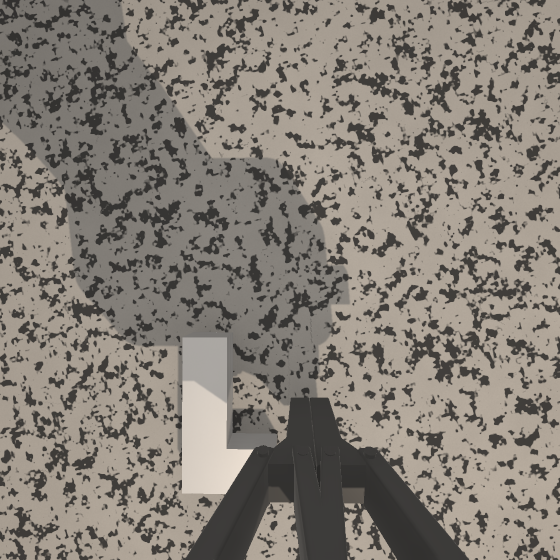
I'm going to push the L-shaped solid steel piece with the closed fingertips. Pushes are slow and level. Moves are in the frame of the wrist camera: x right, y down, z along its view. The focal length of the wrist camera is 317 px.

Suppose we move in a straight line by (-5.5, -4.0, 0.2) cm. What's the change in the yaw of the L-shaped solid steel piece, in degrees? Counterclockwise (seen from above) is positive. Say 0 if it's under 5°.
24

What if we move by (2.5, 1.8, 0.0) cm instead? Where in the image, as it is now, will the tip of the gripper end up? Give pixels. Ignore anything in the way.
(358, 448)

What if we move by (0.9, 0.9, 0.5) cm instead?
(326, 426)

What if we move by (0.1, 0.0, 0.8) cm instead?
(310, 406)

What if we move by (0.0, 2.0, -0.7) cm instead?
(310, 460)

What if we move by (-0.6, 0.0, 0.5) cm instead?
(296, 409)

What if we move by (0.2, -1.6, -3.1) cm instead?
(322, 404)
